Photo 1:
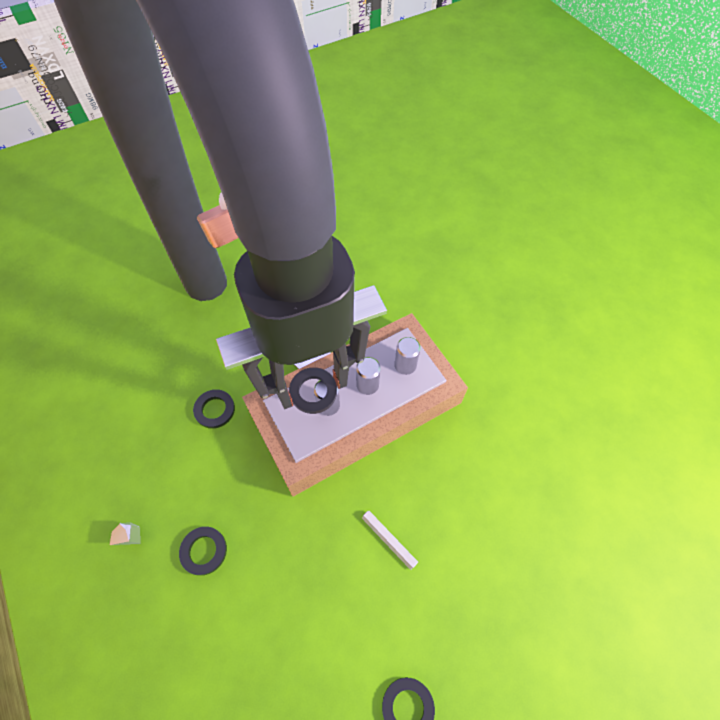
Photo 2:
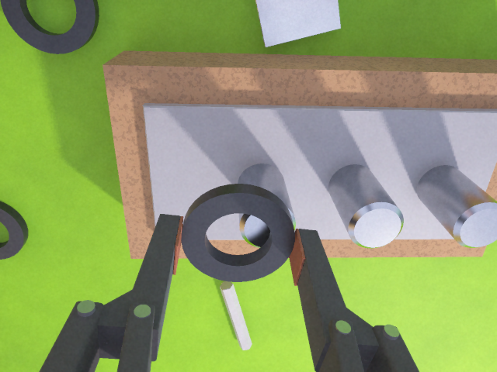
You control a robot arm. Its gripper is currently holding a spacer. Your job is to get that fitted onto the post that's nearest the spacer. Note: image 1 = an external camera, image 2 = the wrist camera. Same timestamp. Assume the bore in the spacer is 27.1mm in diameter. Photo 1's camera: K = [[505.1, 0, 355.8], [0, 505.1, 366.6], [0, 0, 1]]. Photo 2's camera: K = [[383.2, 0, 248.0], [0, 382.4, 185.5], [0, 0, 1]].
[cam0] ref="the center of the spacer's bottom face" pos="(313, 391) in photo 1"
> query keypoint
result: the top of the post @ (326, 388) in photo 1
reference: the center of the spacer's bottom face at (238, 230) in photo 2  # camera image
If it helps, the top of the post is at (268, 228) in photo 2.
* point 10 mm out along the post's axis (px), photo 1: (325, 383)
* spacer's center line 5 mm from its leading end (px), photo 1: (313, 389)
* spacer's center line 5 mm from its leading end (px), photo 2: (238, 237)
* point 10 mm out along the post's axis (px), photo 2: (270, 242)
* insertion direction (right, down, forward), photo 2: [-0.05, -0.47, 0.88]
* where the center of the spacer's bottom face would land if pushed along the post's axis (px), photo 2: (238, 225)
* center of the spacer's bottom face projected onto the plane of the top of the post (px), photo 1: (313, 393)
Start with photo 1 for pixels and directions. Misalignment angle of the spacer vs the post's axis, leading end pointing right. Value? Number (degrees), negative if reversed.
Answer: -1
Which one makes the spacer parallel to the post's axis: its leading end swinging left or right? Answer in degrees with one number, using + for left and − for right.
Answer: -1
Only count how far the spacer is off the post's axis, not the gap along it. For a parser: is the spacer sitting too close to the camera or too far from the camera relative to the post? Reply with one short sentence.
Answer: It is too close to the camera.
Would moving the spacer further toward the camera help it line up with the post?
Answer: No
